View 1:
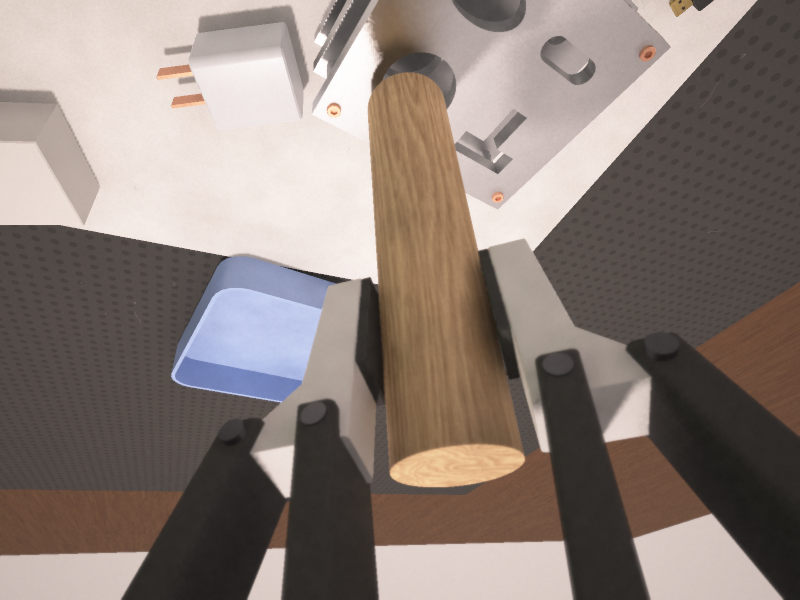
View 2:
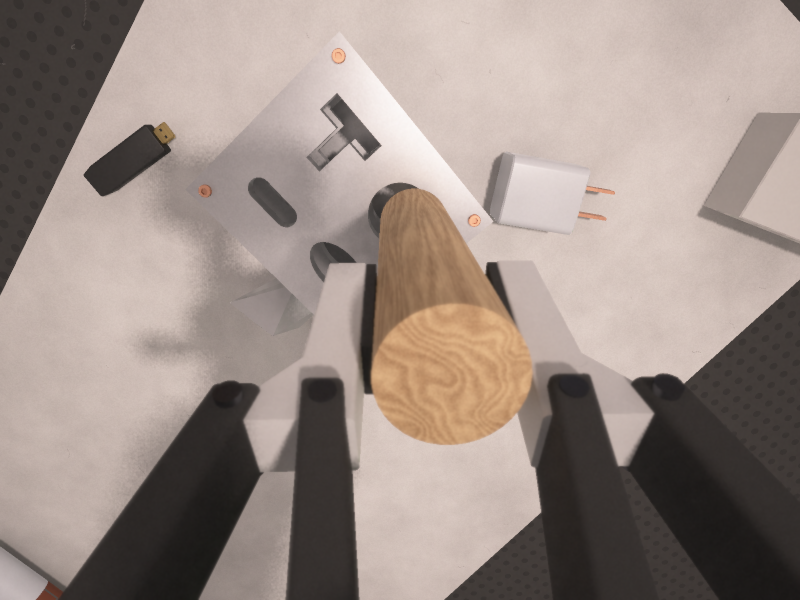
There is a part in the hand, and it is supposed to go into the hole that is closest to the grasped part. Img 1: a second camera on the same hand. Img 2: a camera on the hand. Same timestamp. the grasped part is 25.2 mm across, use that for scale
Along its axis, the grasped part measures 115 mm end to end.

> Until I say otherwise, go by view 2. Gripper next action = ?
Move the part 5.1 mm left and 0.6 mm up in the image. Then guide it straight in.
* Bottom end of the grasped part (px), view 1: [406, 109]
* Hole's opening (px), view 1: [418, 90]
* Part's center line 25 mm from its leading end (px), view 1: [413, 159]
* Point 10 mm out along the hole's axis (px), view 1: [422, 107]
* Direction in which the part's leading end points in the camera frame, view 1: [-0.07, -0.81, 0.58]
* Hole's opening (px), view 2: [400, 215]
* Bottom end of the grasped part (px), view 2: [413, 222]
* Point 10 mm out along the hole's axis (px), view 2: [400, 220]
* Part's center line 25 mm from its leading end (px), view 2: [417, 238]
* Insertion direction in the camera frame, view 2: [-0.01, -0.37, 0.93]
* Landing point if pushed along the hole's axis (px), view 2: [413, 216]
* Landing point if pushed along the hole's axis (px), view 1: [403, 92]
